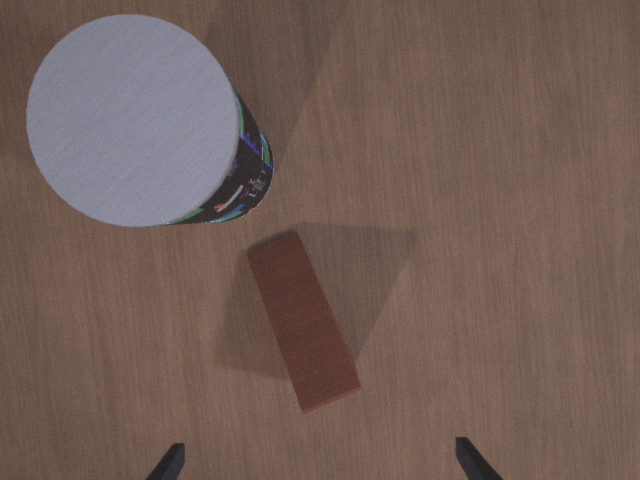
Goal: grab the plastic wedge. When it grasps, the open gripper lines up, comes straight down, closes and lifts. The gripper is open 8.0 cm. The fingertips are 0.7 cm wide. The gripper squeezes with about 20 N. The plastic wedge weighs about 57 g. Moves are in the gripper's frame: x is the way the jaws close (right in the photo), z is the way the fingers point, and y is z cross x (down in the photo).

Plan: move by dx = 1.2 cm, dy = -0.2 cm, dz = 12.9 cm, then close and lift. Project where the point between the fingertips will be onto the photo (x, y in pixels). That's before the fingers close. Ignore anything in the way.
[338, 328]

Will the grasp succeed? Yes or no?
Yes
